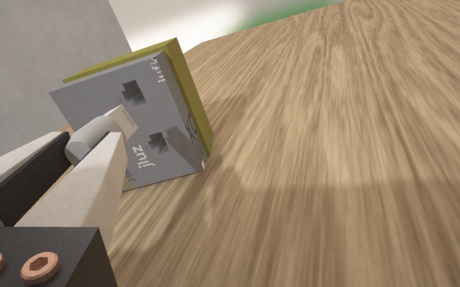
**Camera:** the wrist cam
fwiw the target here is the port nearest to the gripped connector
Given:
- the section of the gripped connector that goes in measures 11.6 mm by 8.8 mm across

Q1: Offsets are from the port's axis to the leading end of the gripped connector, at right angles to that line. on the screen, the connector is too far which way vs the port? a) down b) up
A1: a
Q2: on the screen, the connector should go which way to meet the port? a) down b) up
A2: b
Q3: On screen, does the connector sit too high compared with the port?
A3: No
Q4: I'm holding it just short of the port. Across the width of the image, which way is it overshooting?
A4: To the right.
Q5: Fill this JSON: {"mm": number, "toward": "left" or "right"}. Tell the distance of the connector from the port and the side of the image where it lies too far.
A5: {"mm": 2, "toward": "right"}
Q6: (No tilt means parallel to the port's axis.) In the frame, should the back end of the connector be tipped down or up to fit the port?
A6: down
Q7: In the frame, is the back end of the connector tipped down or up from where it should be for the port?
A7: up
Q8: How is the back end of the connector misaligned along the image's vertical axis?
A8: Tilted up
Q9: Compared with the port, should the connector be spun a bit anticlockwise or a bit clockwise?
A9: clockwise
